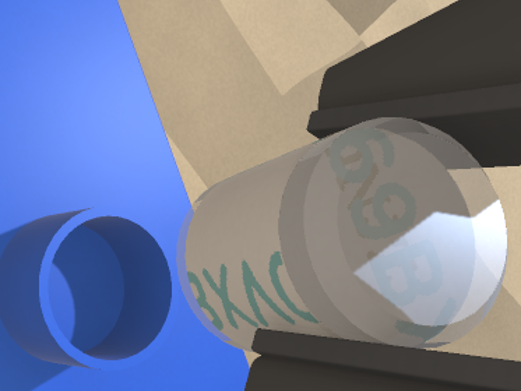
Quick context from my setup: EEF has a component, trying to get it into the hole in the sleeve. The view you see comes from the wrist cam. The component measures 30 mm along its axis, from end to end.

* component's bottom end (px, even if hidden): [250, 264]
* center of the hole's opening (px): [111, 287]
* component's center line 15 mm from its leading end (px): [325, 248]
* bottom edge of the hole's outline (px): [114, 360]
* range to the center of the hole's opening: 14.0 cm
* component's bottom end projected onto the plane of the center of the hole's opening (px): [103, 270]
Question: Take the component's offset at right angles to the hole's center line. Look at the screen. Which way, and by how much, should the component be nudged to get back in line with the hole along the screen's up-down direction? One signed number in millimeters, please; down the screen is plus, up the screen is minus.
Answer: +2.7 mm
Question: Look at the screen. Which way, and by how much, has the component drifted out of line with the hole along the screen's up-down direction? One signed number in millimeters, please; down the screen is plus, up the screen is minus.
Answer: -2.7 mm
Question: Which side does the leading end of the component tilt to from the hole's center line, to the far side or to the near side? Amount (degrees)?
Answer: 10° to the far side
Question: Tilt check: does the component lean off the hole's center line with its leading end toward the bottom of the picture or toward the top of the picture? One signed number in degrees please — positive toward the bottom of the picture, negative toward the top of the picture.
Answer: +5
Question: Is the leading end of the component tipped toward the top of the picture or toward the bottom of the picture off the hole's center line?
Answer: down
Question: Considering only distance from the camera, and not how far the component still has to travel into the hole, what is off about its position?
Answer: It is too close to the camera
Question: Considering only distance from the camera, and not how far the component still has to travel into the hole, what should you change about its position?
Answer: Move it farther from the camera
